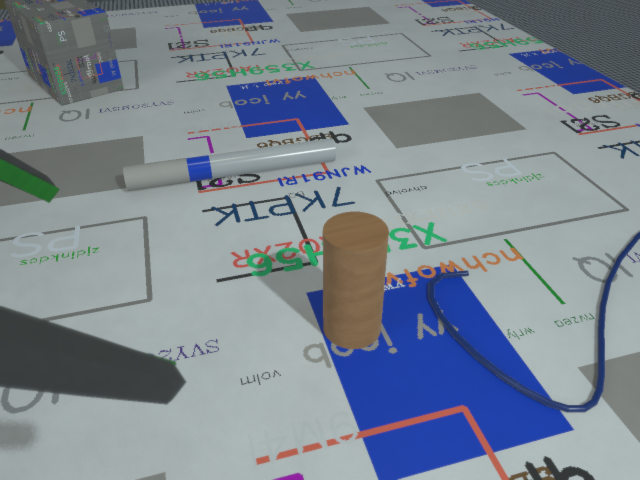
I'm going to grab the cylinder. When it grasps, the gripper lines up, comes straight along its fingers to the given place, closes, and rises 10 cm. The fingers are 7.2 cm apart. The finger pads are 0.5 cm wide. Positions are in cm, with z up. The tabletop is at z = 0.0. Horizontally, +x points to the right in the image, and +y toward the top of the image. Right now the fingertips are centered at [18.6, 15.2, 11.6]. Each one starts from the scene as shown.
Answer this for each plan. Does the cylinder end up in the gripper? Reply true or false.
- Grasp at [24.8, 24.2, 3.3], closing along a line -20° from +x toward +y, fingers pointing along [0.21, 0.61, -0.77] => true
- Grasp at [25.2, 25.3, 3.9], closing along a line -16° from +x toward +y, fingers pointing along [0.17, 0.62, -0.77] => true
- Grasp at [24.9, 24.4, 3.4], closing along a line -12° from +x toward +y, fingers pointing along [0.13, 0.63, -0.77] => true
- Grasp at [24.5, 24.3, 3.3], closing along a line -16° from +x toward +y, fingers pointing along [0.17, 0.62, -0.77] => true
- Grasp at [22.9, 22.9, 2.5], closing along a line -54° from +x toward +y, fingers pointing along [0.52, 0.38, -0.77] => false
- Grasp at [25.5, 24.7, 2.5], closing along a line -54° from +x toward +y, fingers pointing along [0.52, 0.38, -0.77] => true
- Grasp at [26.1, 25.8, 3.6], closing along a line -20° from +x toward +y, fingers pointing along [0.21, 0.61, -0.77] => true
